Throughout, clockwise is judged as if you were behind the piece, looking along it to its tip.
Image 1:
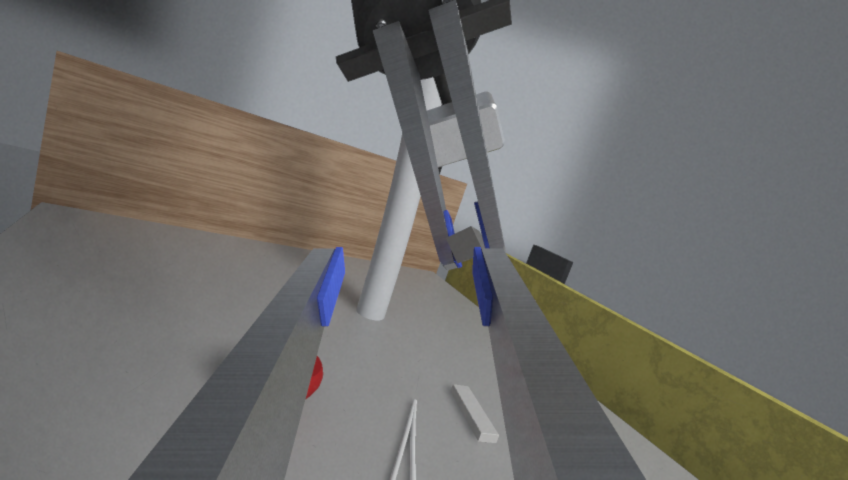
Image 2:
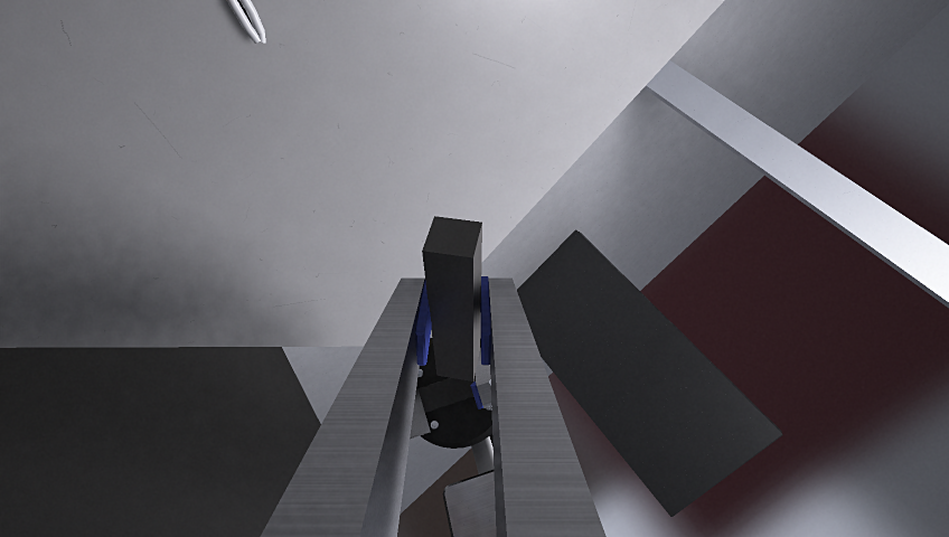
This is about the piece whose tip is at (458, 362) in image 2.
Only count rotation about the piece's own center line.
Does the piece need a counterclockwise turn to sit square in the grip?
Yes
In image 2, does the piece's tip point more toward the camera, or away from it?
Away
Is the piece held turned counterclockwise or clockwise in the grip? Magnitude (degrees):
Clockwise, 10°
